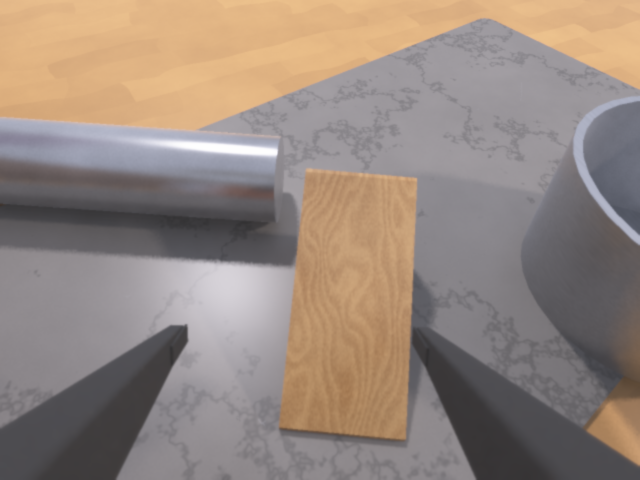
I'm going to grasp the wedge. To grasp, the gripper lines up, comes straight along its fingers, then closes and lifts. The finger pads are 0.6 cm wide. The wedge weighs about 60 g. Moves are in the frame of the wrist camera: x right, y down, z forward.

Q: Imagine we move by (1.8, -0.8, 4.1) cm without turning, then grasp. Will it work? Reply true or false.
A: true

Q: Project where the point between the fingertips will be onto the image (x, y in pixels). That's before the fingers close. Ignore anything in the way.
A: (351, 290)
